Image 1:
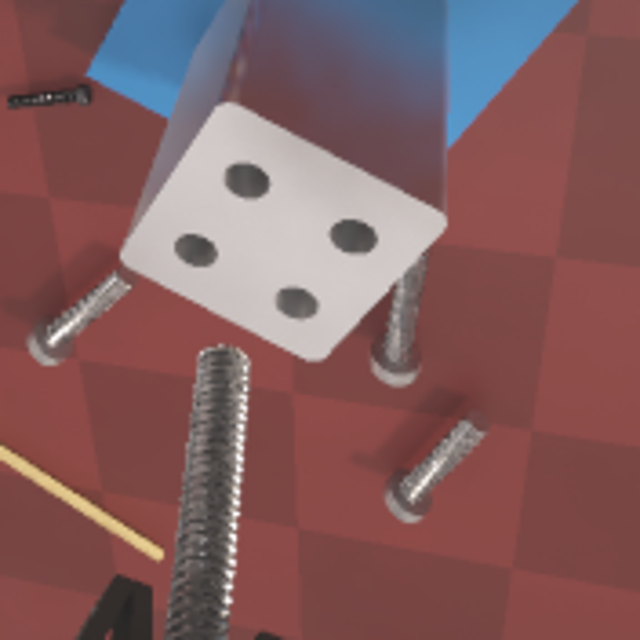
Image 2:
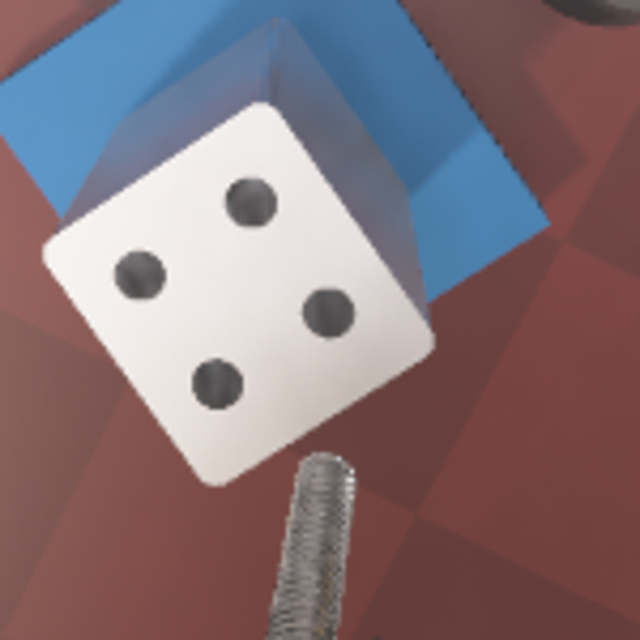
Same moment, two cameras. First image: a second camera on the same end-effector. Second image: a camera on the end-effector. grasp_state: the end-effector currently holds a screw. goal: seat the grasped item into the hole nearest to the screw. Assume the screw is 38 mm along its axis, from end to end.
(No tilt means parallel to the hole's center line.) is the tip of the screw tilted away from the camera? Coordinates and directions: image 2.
no
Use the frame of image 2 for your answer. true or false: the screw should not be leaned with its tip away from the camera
false
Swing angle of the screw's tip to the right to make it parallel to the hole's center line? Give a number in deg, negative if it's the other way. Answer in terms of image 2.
-6
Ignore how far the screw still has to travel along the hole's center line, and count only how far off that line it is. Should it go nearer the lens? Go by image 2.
Yes
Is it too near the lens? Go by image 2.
No
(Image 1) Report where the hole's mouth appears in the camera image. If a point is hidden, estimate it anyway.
(246, 180)
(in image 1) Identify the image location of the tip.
(224, 359)
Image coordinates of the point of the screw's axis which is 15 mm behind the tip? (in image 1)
(211, 493)
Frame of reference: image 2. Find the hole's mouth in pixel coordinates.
(328, 312)
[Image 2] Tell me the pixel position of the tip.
(326, 478)
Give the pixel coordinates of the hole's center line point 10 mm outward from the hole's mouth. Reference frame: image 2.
(328, 352)
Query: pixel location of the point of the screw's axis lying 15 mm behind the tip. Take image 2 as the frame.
(309, 587)
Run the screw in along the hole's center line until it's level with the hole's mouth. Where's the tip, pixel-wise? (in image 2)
(327, 336)
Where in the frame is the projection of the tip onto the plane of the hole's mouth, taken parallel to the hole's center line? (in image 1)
(266, 176)
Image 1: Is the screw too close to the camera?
Yes.
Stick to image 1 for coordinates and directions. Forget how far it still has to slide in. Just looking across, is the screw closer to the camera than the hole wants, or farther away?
closer
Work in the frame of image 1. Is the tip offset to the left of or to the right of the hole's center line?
Right
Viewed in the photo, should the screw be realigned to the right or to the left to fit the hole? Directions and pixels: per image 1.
Left
